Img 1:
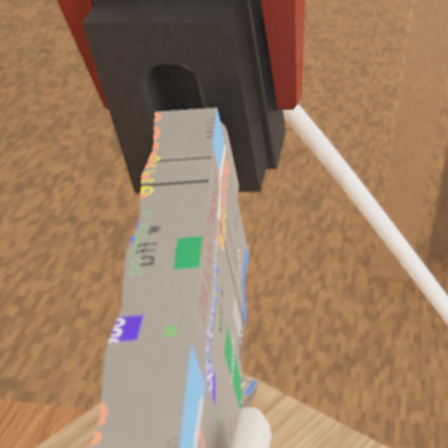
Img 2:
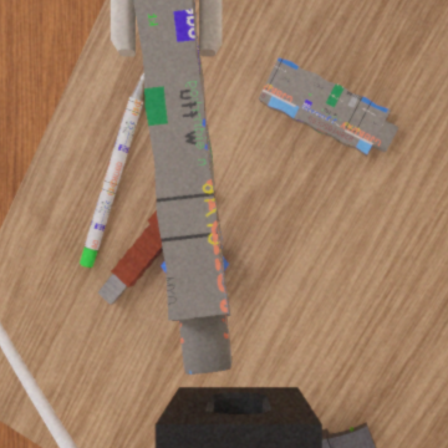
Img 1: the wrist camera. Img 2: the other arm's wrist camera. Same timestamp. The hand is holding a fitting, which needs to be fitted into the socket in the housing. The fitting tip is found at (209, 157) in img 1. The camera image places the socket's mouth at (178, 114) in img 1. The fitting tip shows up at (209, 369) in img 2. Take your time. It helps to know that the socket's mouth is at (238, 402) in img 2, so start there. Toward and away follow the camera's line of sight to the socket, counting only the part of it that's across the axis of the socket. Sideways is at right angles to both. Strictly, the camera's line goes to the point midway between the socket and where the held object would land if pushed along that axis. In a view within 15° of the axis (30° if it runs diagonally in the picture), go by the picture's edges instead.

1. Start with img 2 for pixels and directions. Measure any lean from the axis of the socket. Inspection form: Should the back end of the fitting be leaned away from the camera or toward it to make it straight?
The back end should be leaned 3° toward the camera.

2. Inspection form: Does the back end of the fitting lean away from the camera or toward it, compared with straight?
The back end leans 3° away from the camera.
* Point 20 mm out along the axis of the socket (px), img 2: (238, 278)
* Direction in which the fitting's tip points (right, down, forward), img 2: [0.11, 0.99, -0.05]
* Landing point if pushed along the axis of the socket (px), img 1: (214, 143)

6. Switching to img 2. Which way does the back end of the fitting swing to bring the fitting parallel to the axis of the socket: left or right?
Right

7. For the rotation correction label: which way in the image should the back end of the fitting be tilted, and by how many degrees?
Right, 6°
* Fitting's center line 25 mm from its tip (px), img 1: (198, 253)
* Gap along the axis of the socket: 4.7 mm

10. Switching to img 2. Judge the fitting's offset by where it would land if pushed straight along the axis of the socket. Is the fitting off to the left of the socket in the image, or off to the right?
It's off to the left.

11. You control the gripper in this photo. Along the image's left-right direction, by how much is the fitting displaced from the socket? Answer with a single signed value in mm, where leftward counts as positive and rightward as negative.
+4.8 mm
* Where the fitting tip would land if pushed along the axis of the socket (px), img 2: (209, 396)

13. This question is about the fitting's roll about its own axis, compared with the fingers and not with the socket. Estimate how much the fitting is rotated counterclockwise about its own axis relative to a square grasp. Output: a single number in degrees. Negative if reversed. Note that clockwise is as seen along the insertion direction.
0

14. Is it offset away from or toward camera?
Away
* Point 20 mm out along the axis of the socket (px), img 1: (149, 179)
